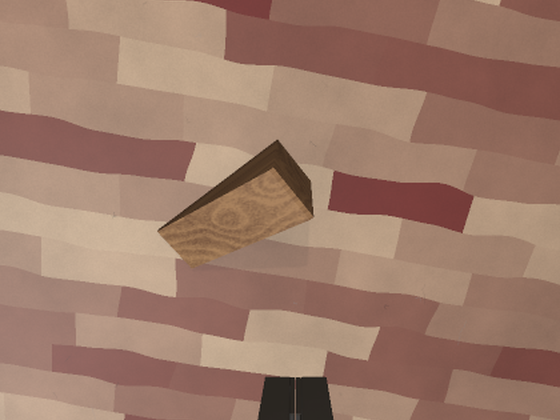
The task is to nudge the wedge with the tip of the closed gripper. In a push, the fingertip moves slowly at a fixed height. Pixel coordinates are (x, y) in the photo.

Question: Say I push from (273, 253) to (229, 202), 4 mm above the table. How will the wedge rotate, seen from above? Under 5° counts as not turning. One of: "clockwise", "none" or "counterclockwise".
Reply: clockwise
